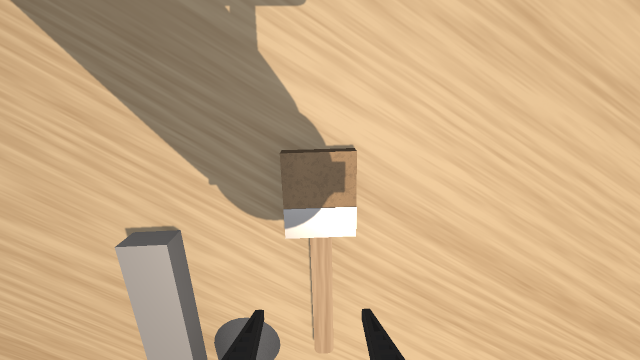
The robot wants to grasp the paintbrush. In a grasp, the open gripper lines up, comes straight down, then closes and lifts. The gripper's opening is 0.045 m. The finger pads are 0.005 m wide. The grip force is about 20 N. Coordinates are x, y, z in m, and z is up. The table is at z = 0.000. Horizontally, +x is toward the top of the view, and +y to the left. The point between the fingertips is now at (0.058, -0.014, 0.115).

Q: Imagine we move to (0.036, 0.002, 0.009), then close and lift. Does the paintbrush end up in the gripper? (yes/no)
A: no

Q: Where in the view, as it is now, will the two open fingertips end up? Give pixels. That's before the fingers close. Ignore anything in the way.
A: (268, 241) and (321, 241)

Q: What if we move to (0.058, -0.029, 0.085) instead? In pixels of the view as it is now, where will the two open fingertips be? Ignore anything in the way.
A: (299, 274) and (379, 273)

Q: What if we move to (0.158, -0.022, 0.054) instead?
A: (285, 87) and (365, 88)
